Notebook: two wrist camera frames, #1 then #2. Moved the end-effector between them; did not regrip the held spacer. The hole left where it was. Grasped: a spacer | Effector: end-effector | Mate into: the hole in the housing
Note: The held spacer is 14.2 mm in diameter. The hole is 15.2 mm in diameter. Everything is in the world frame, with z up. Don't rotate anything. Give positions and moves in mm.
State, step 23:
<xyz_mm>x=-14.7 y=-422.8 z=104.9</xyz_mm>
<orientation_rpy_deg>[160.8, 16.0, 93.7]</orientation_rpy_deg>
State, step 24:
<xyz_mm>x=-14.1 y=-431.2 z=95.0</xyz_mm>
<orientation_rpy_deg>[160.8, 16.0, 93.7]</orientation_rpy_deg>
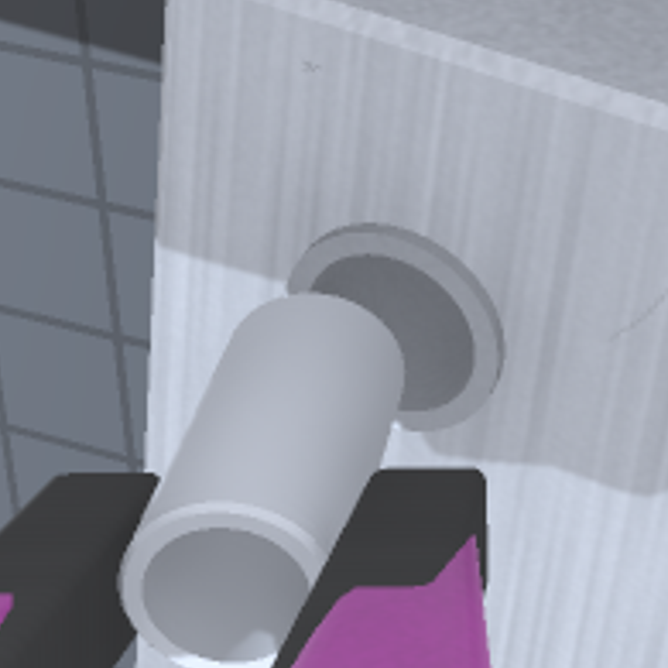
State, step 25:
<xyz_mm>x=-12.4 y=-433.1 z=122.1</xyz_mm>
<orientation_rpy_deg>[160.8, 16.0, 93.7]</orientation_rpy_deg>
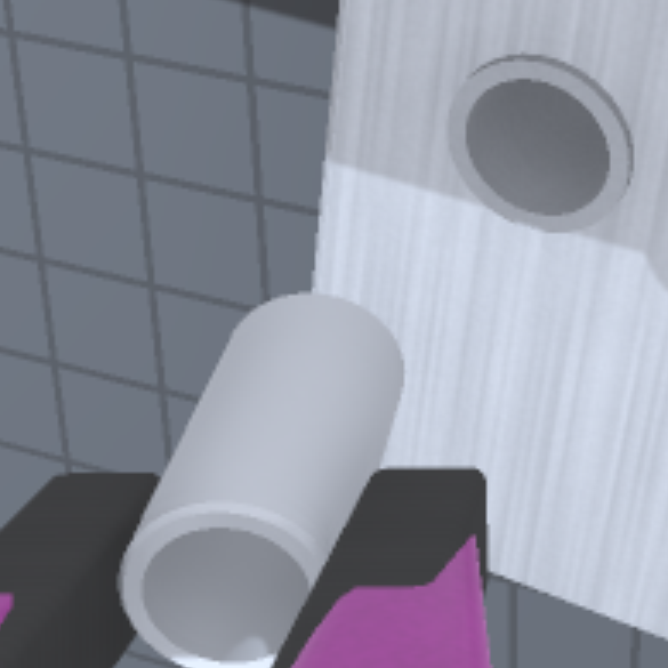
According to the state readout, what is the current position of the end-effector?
x=-12.4 y=-433.1 z=122.1
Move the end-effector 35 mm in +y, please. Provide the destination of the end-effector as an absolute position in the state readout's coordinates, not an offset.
x=-12.4 y=-398.1 z=122.1
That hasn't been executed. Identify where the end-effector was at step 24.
x=-14.1 y=-431.2 z=95.0
